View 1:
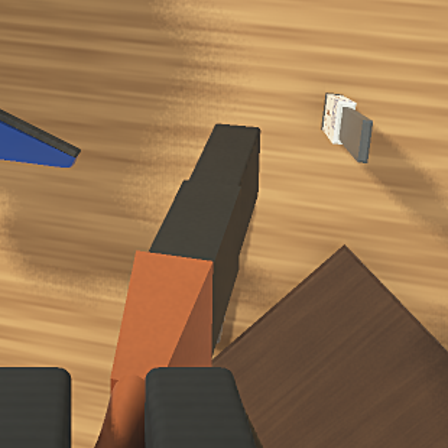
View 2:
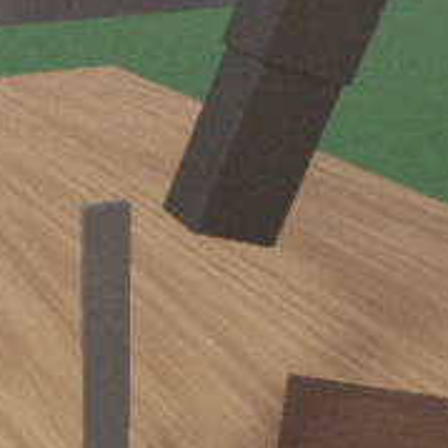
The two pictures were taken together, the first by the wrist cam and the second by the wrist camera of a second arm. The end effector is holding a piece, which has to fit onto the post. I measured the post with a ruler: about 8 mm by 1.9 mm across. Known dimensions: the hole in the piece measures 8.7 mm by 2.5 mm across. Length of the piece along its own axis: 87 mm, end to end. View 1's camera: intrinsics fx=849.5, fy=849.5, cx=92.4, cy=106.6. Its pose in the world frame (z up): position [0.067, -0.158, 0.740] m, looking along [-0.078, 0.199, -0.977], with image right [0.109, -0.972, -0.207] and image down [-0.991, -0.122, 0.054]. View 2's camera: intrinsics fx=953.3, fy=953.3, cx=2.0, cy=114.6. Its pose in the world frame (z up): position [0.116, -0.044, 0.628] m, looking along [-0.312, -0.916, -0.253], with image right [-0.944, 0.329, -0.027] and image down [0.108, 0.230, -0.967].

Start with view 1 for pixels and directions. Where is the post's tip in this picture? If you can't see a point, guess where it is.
[365, 142]
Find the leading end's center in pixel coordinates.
[236, 160]
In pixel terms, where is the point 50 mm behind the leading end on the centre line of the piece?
[176, 316]
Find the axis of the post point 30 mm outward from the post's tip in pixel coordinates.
[386, 160]
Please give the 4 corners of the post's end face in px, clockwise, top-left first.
[365, 122], [370, 123], [365, 161], [360, 160]
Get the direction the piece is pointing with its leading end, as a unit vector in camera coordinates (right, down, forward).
[0.32, -0.38, 0.87]
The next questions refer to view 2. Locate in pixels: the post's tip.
[106, 202]
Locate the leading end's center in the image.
[217, 228]
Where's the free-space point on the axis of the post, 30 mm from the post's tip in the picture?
[106, 17]
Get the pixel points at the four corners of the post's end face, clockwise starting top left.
[84, 204], [124, 198], [127, 200], [87, 206]
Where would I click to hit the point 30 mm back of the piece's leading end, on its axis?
[300, 27]
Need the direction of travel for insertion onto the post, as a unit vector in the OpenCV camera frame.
[0.03, 0.97, 0.25]
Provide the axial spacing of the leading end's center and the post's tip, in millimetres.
3 mm
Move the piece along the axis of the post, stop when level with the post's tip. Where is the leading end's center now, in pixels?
[216, 247]
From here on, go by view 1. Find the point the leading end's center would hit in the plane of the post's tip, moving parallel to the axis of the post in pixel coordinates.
[237, 158]
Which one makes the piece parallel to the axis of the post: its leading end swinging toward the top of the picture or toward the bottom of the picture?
Down
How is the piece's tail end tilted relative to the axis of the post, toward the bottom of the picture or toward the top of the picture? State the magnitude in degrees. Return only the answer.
Down, 19°
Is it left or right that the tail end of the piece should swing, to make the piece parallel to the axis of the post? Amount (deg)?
Right, 7°
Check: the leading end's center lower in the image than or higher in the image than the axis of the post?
Lower
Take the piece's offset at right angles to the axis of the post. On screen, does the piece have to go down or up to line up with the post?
Up
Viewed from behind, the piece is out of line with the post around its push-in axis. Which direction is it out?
Counterclockwise
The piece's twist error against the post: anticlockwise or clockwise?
The twist error is anticlockwise.
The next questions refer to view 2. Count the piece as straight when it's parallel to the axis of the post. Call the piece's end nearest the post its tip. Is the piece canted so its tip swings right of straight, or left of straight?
Left
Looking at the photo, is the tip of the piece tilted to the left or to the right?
To the left.
